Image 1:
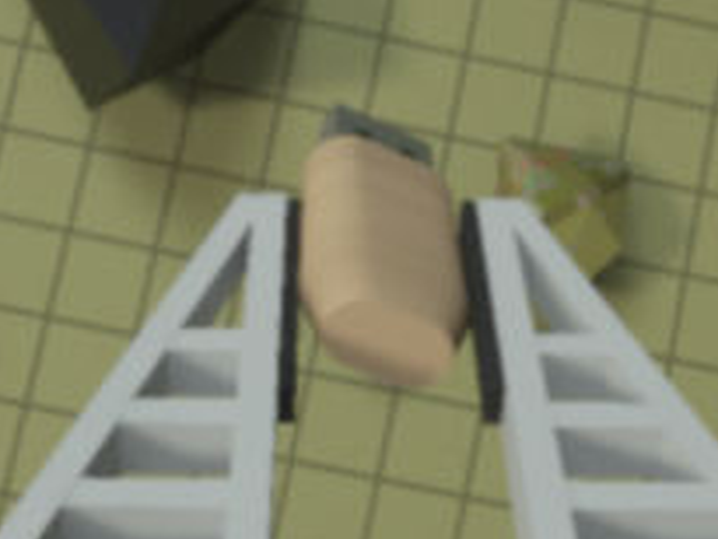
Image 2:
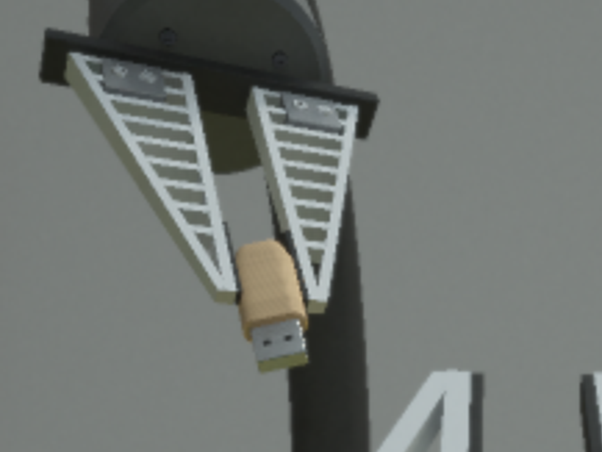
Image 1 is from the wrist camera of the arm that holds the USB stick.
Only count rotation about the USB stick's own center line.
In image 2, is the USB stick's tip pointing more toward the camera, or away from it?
toward
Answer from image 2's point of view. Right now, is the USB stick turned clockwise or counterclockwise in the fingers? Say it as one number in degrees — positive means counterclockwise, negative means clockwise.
25
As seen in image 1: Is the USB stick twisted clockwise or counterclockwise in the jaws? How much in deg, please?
25° clockwise
